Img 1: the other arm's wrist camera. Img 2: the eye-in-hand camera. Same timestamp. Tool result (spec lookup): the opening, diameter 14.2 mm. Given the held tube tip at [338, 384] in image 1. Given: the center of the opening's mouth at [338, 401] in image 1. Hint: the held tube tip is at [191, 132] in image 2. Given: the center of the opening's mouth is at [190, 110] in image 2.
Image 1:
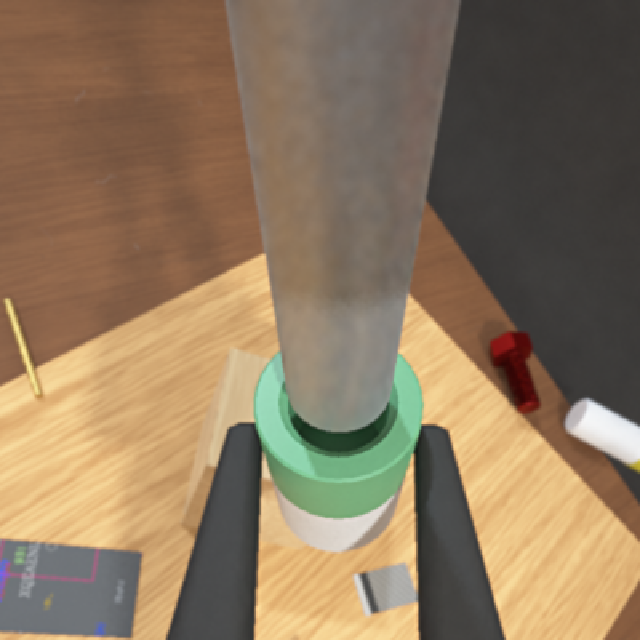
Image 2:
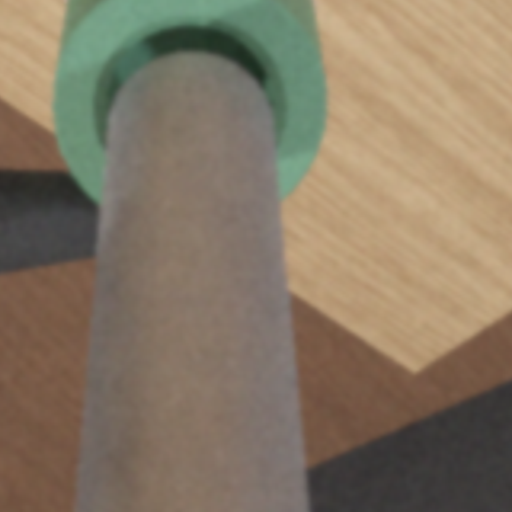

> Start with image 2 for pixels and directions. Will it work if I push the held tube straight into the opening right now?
Yes. It's lined up and straight, so push it straight in.
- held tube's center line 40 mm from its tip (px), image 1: [341, 101]
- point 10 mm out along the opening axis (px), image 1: [339, 363]
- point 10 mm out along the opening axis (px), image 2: [189, 158]
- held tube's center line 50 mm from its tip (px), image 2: [191, 450]
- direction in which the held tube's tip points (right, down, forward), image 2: [0.00, -0.58, 0.82]
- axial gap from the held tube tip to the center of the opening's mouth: 4.7 mm
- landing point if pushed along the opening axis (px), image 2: [191, 110]
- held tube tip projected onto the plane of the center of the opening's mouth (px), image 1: [338, 400]
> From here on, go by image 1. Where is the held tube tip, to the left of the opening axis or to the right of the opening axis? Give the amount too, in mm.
0.0 mm
